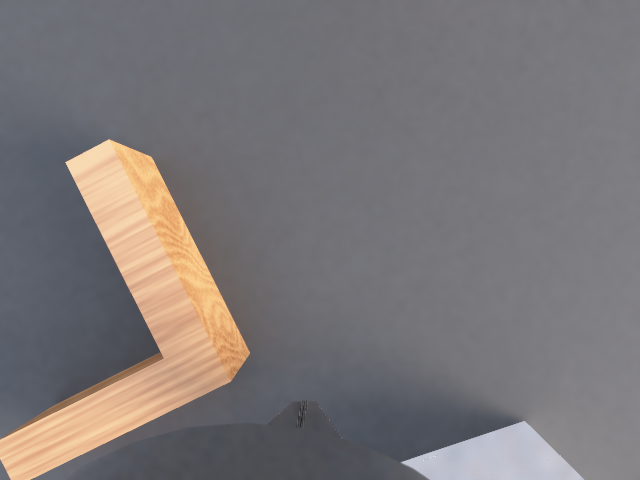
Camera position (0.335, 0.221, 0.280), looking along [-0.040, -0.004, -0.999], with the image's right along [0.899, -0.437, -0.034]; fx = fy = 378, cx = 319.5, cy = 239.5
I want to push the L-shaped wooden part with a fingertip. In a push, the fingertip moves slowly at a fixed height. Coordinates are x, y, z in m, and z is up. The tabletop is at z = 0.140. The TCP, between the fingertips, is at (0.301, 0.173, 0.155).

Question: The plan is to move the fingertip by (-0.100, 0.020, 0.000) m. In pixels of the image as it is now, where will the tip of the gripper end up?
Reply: (20, 476)

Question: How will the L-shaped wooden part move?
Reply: It slides along with almost no turn.

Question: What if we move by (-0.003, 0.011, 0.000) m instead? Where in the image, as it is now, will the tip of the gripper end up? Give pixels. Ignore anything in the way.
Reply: (282, 380)
